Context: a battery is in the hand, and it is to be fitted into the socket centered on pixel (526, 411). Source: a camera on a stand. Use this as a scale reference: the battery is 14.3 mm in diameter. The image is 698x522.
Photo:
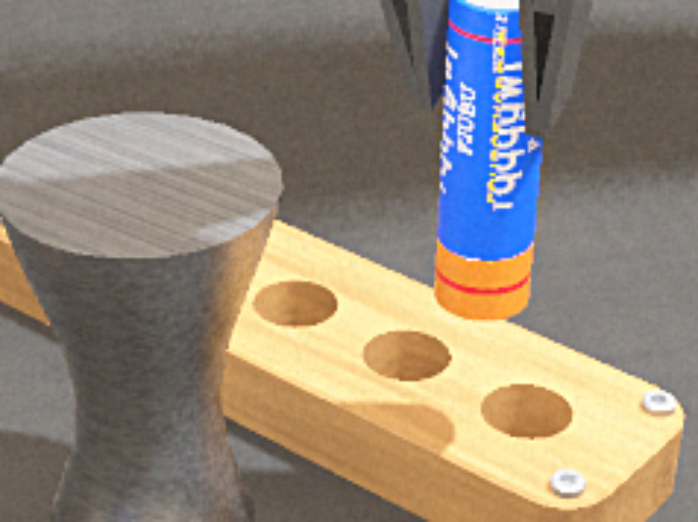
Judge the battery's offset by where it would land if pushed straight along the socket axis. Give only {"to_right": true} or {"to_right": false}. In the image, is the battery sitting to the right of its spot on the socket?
{"to_right": false}

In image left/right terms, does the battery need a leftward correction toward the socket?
No

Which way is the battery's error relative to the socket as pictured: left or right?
Left

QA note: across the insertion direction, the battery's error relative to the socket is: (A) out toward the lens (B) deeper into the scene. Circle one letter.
A
